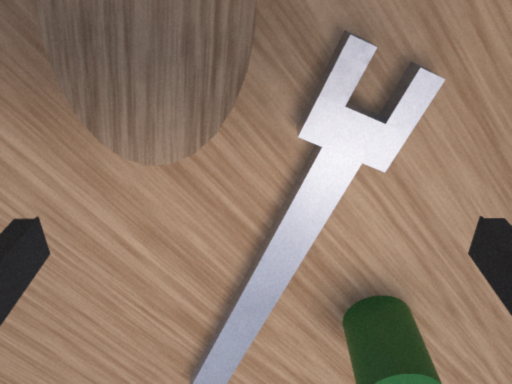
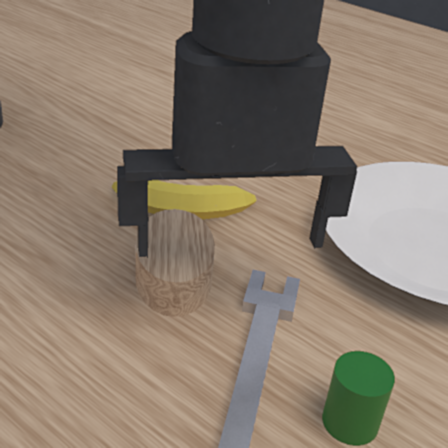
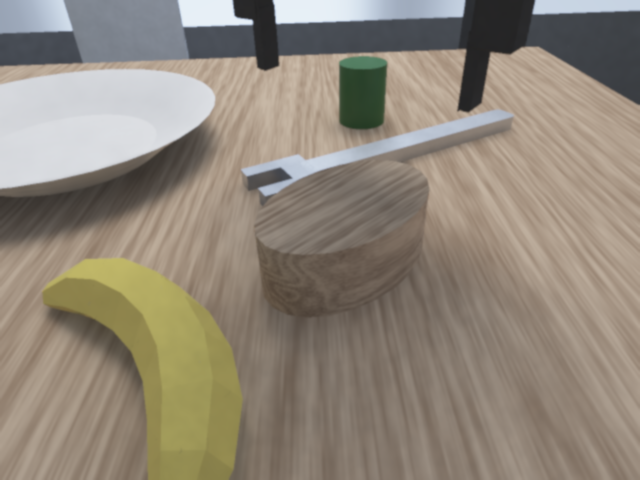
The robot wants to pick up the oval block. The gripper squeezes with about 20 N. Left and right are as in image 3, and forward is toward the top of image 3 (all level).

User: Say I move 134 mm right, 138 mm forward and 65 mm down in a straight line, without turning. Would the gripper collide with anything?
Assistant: Yes.
